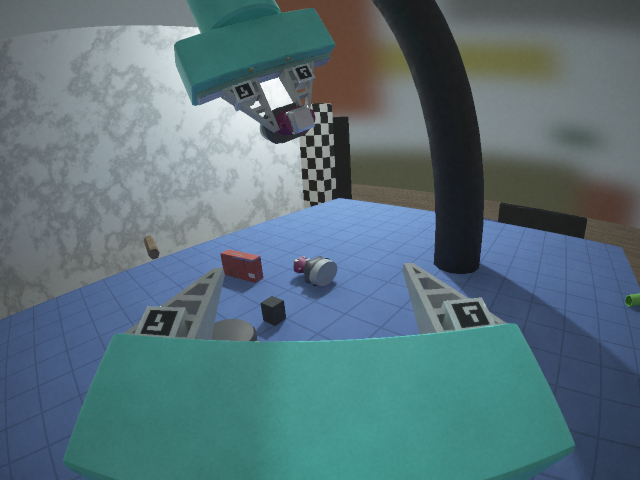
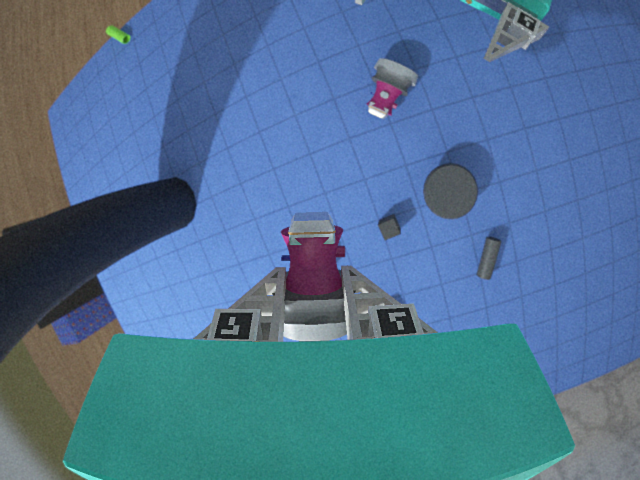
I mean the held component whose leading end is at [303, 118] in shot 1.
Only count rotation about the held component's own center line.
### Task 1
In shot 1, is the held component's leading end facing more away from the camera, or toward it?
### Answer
toward
